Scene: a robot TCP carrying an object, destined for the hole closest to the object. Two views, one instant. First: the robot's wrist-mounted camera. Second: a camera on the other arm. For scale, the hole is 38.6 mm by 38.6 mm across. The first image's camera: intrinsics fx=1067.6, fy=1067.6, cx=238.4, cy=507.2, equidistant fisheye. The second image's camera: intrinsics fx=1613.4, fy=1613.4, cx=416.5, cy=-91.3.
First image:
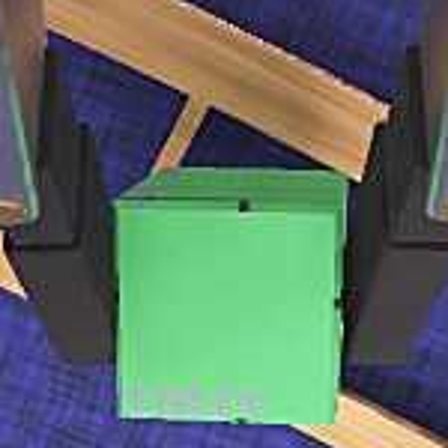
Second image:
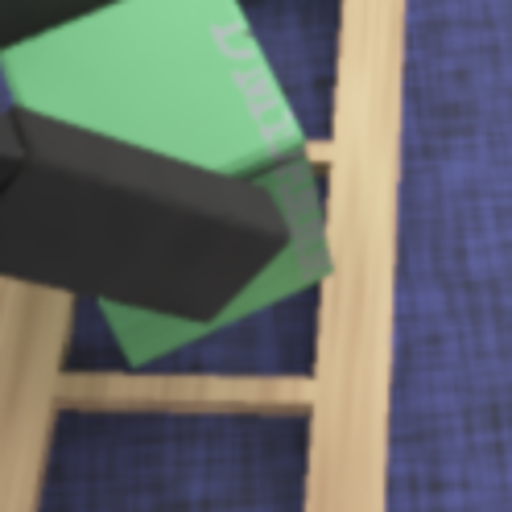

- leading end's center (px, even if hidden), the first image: [254, 257]
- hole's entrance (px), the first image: [256, 243]
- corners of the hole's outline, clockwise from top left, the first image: [209, 105], [399, 203], [298, 373], [118, 285]
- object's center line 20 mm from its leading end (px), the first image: [242, 282]
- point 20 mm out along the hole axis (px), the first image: [252, 276]
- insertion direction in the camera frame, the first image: [0.05, -0.50, 0.86]
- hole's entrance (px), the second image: [201, 262]
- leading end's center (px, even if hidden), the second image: [197, 233]
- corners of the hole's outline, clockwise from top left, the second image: [98, 157], [331, 161], [315, 379], [57, 373]
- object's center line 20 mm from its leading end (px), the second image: [174, 171]
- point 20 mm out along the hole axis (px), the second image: [187, 191]
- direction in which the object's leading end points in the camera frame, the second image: [0.06, 0.61, 0.79]
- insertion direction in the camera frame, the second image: [0.00, 0.68, 0.73]
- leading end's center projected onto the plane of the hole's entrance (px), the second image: [203, 261]
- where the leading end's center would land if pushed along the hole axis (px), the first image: [255, 244]
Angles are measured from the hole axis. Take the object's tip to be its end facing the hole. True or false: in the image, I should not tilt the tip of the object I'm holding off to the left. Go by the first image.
False
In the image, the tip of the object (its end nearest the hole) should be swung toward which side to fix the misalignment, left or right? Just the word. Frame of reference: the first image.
left
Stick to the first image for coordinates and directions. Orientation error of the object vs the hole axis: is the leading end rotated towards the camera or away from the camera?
away
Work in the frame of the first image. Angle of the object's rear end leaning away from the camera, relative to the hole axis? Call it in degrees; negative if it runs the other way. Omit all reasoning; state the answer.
-5
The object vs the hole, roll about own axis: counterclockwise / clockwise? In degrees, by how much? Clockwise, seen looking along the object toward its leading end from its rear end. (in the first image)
27° counterclockwise
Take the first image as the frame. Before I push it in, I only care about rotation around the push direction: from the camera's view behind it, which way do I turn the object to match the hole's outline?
Clockwise
